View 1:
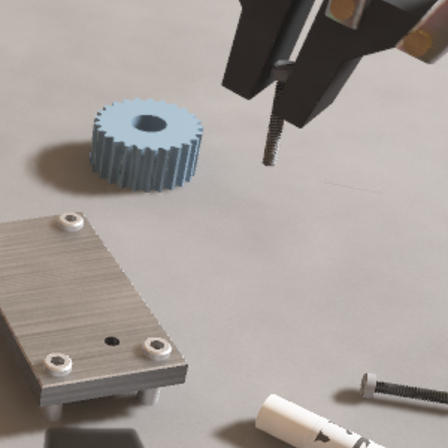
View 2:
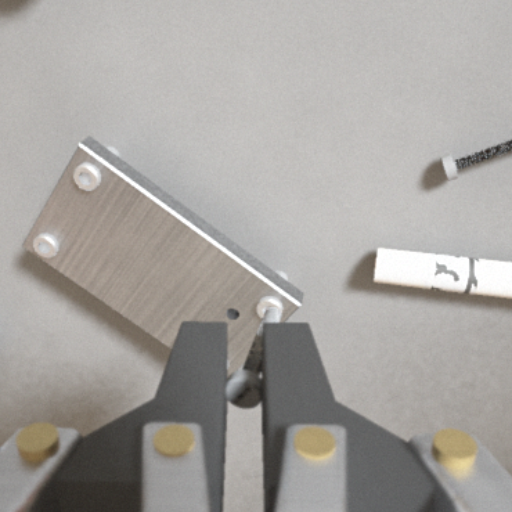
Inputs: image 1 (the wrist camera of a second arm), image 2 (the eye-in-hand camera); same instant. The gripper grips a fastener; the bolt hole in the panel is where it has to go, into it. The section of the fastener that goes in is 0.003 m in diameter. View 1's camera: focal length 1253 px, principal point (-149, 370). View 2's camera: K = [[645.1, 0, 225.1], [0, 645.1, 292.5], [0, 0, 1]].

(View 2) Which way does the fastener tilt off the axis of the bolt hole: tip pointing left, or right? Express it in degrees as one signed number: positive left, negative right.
-3

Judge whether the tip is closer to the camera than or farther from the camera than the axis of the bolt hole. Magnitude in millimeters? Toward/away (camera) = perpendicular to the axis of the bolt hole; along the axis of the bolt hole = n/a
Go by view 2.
31.1 mm closer

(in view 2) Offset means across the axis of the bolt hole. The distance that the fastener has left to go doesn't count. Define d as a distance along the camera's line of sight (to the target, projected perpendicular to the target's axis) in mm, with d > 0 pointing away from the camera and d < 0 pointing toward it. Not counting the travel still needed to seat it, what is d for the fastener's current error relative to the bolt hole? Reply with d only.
-31.1

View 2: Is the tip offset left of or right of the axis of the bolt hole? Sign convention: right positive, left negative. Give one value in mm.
7.9
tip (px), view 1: (269, 163)
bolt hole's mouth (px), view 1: (112, 341)
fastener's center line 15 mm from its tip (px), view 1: (280, 99)
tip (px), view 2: (273, 313)
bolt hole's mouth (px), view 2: (232, 314)
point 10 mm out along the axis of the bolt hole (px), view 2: (224, 336)
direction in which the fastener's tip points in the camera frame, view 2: [0.26, -0.50, 0.83]
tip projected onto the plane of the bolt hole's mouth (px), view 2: (300, 218)
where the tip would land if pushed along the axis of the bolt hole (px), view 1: (233, 313)

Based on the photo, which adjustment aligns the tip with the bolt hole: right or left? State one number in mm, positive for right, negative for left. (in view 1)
-25.7

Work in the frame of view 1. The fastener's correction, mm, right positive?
-25.7 mm
